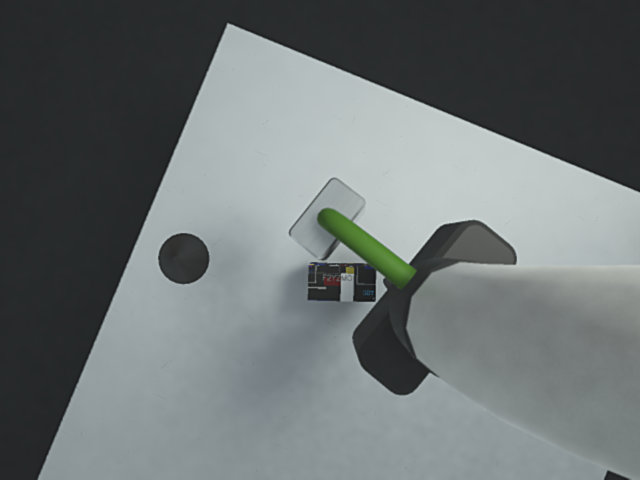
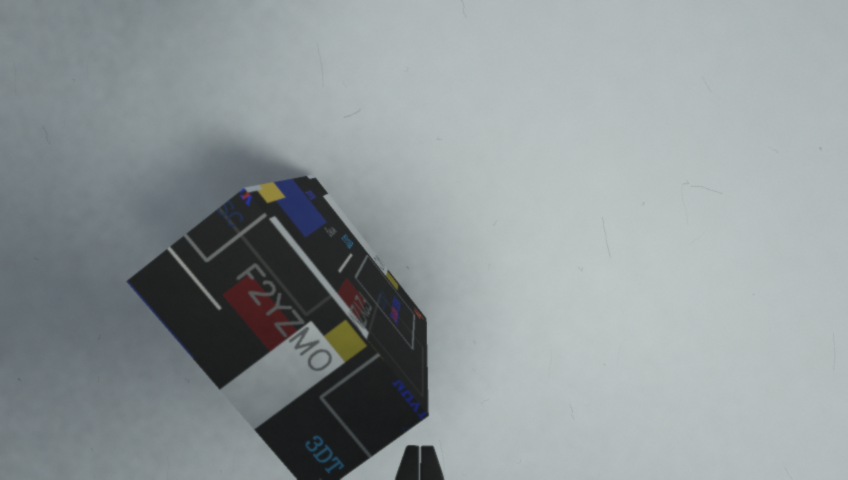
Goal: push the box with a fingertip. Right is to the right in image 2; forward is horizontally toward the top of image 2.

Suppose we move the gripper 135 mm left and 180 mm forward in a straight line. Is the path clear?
No.
